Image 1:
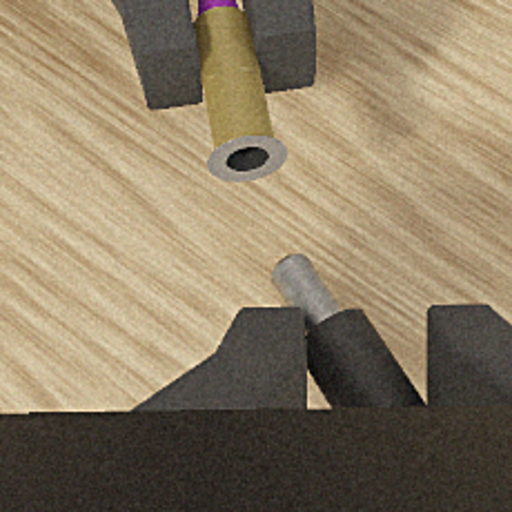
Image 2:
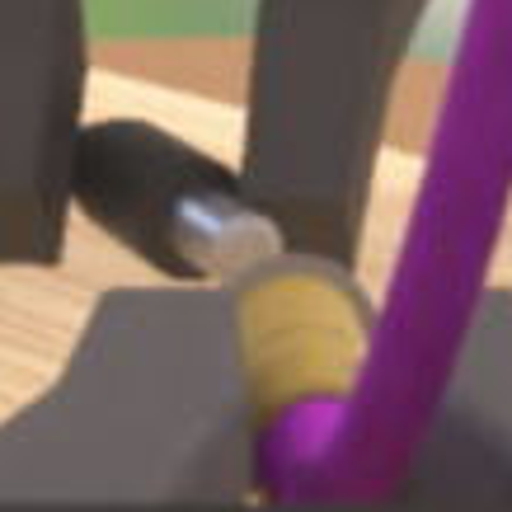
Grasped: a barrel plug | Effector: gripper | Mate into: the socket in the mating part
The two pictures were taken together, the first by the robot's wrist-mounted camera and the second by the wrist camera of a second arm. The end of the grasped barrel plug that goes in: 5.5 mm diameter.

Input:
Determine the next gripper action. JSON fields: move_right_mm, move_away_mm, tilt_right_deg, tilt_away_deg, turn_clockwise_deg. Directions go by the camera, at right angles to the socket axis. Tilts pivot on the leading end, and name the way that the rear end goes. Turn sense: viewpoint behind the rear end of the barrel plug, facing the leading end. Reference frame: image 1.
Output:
{"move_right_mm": -2.2, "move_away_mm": 1.0, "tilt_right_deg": -19, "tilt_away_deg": -1, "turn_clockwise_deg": 0}
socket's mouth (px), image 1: (247,159)
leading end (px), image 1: (285,263)
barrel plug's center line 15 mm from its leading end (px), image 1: (348,359)
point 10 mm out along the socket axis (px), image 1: (260,222)
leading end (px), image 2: (250,255)
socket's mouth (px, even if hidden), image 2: (294,338)
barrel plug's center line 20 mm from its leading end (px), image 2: (155,194)
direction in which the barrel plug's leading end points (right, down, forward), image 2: [0.33, 0.13, -0.94]
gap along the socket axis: 17 mm
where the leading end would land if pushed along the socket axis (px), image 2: (261,320)
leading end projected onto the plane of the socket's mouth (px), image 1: (262,152)

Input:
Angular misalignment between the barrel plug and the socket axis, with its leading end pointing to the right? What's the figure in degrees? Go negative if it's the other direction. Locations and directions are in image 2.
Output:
+19

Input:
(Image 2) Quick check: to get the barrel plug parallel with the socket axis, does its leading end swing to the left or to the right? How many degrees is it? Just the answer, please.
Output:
19 degrees left
